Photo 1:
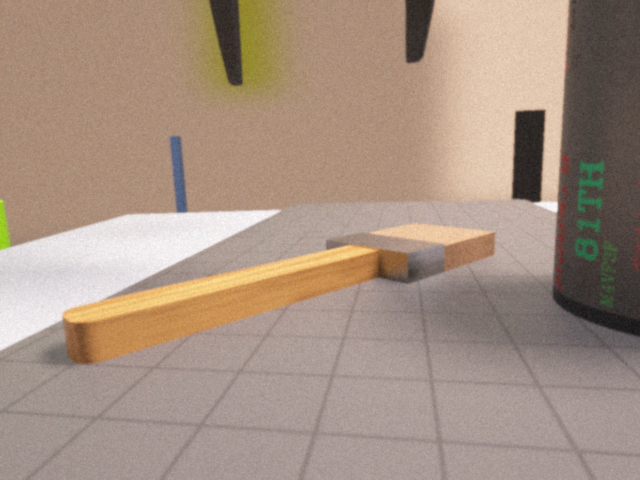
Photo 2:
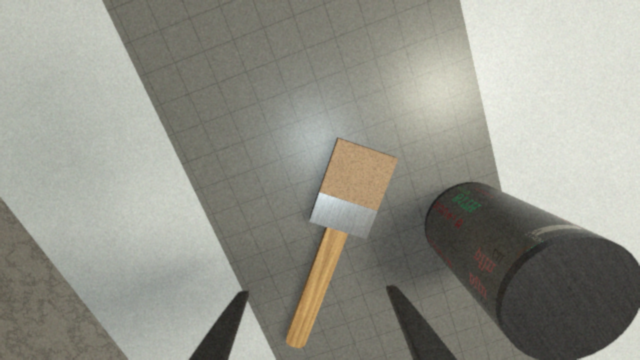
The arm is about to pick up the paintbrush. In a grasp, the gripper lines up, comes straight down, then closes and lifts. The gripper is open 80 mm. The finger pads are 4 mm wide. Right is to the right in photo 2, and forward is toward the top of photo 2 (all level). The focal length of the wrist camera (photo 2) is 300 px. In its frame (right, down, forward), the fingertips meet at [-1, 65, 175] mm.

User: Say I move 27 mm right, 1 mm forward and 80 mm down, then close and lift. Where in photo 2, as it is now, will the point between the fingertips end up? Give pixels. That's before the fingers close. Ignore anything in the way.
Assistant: [347, 232]

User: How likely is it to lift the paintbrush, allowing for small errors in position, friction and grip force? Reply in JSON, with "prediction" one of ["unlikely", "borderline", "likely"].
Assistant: {"prediction": "likely"}
